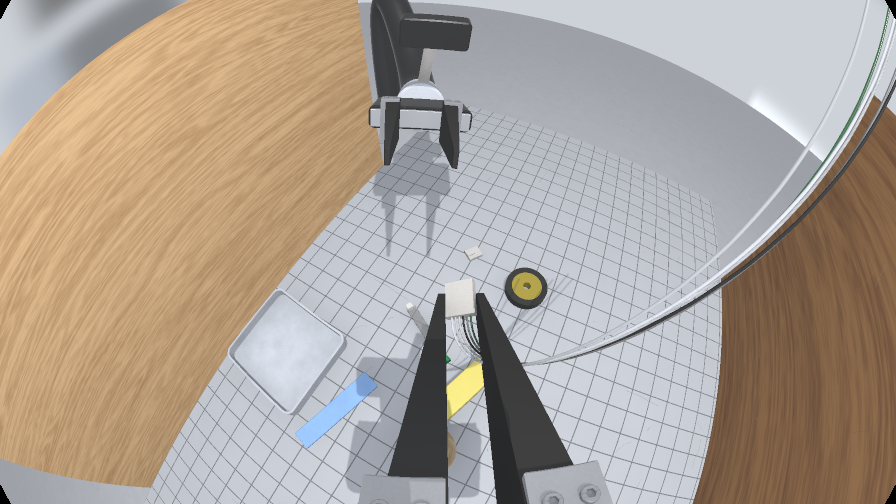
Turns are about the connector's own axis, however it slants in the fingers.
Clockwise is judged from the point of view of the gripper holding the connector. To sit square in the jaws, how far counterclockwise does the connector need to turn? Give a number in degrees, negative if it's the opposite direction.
-25

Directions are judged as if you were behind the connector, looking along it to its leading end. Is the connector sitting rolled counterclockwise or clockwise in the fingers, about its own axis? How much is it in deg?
counterclockwise, 25°

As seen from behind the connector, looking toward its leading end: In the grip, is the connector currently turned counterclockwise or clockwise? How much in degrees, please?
counterclockwise, 25°
